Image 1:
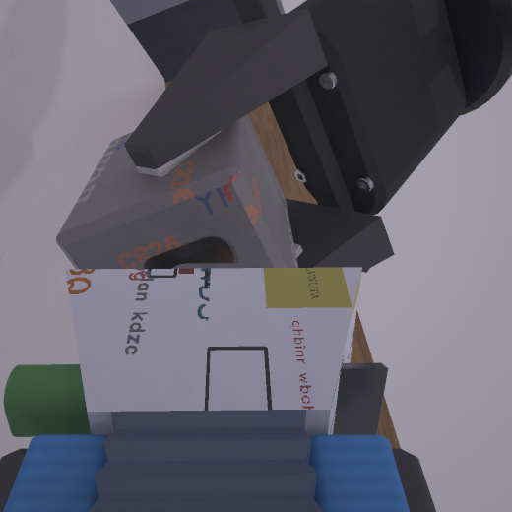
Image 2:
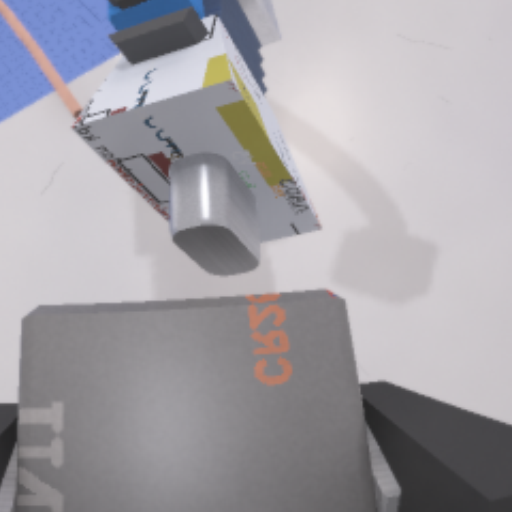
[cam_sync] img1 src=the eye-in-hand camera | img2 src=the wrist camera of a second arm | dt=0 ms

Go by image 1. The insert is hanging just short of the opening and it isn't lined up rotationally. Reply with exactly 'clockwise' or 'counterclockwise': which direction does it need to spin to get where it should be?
counterclockwise
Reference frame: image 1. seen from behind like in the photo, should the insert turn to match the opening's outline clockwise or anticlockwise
anticlockwise
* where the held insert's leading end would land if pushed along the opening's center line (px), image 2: (223, 319)
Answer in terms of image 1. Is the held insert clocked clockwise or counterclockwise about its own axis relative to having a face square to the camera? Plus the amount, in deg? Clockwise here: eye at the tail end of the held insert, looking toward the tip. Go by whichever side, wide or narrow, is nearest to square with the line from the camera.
2.8° counterclockwise
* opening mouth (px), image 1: (187, 267)
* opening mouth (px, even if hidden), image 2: (209, 338)
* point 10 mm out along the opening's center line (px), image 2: (204, 279)
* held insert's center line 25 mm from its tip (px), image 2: (211, 116)
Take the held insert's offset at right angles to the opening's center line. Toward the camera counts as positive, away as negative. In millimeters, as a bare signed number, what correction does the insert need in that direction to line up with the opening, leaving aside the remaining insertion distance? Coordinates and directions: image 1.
-6
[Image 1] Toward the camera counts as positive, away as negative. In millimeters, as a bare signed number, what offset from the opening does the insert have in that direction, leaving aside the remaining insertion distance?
6
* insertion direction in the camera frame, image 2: [0.06, 0.82, -0.57]
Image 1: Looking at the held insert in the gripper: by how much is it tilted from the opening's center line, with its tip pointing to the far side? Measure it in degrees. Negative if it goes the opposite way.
2.4
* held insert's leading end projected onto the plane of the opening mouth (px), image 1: (218, 248)
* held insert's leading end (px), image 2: (217, 252)
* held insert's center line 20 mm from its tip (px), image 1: (213, 367)
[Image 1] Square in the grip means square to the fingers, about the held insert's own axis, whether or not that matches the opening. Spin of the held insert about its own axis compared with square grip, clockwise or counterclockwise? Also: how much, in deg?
0.0°
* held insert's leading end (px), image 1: (217, 282)
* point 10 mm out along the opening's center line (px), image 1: (183, 300)
